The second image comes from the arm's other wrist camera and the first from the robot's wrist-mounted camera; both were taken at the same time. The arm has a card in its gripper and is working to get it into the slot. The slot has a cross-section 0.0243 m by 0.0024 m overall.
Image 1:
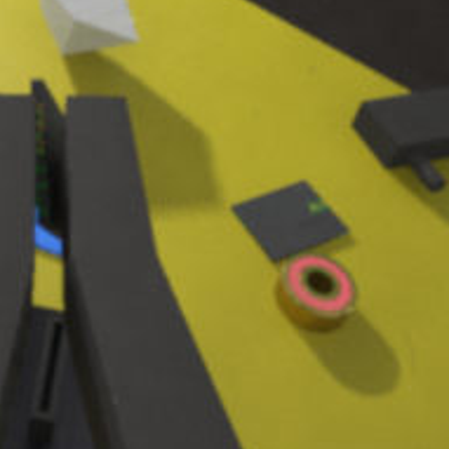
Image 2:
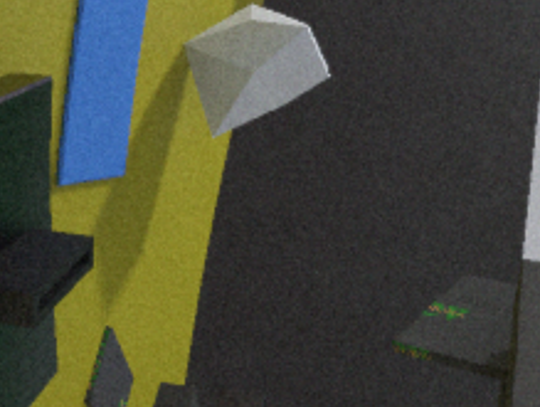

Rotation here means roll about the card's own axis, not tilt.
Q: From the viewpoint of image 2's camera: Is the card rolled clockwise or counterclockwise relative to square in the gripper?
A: Counterclockwise

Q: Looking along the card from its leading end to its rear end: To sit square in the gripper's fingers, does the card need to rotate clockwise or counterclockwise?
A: Counterclockwise

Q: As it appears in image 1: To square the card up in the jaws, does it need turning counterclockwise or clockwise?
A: Clockwise

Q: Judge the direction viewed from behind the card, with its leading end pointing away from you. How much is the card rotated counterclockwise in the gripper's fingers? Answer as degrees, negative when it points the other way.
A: 3
